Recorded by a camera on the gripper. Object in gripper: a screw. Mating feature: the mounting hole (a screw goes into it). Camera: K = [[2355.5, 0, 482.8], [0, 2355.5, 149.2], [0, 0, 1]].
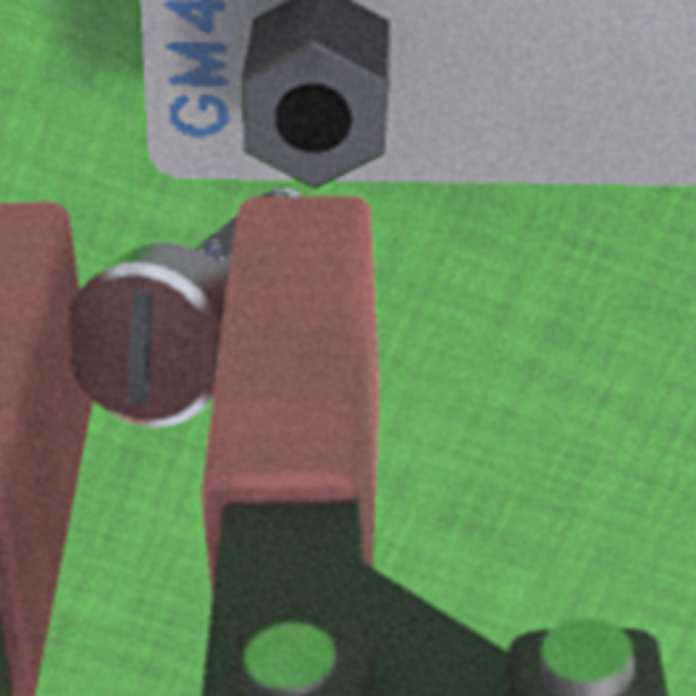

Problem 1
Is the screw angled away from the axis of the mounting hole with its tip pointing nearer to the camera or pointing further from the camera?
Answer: Further
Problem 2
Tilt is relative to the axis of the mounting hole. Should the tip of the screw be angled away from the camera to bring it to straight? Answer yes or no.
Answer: no
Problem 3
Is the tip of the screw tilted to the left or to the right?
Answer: The tip is tilted to the right.
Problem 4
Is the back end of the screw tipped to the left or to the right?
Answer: left
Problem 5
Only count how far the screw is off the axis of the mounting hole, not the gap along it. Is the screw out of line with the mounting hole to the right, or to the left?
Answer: left
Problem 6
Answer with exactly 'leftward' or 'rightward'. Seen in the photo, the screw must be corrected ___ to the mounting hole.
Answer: rightward
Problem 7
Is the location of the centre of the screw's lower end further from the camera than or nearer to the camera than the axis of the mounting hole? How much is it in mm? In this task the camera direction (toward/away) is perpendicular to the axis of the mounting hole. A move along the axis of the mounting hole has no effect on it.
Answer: Further, 0.2 mm
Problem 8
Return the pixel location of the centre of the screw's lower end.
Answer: [285, 223]
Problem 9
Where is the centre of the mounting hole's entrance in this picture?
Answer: [313, 118]
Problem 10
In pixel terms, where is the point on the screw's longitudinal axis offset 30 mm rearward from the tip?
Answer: [144, 345]
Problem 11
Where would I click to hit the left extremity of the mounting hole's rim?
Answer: [274, 113]
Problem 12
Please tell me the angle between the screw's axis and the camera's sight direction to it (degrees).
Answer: 24°
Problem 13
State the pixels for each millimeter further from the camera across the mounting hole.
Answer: 10.5
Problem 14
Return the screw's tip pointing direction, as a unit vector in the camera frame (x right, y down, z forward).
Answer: [0.23, -0.24, 0.94]
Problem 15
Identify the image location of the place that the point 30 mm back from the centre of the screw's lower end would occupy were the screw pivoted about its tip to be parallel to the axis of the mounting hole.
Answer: [254, 436]
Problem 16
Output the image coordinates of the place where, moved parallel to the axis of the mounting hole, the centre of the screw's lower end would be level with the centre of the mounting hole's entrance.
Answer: [300, 119]
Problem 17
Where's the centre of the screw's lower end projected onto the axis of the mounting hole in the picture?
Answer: [299, 222]
